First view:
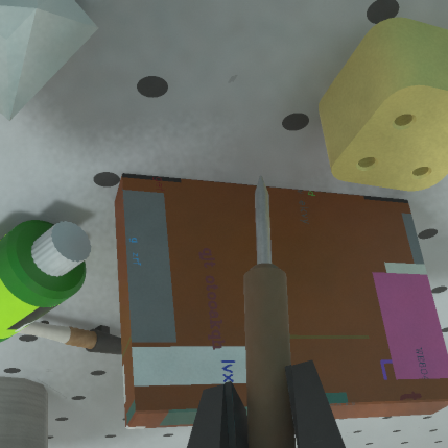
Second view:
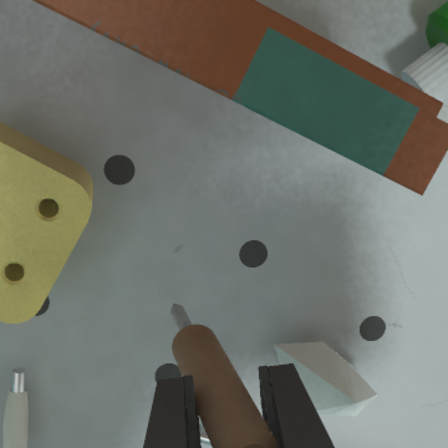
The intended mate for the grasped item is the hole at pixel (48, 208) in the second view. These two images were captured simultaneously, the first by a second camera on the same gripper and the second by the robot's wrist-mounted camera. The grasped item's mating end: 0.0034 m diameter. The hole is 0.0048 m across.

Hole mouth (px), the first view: (367, 164)
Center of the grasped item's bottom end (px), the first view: (260, 176)
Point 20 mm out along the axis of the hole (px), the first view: (381, 225)
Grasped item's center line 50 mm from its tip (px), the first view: (269, 373)
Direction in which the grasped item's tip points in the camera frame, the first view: [-0.05, -0.92, 0.39]
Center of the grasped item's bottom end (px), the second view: (174, 304)
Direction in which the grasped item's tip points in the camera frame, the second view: [-0.25, -0.30, 0.92]
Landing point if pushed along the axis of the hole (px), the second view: (170, 287)
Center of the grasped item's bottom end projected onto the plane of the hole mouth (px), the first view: (254, 135)
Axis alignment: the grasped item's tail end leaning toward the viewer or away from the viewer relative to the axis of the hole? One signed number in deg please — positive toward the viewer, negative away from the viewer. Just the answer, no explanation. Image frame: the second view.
1
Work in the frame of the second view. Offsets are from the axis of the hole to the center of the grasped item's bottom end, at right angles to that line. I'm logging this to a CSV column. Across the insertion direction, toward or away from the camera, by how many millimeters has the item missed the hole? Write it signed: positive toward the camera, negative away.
-19
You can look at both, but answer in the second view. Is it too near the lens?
No
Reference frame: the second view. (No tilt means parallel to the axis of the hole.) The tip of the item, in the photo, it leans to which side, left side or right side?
left
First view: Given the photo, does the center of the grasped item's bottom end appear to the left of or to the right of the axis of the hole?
Left
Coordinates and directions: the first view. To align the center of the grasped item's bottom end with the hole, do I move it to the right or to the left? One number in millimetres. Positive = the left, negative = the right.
-28
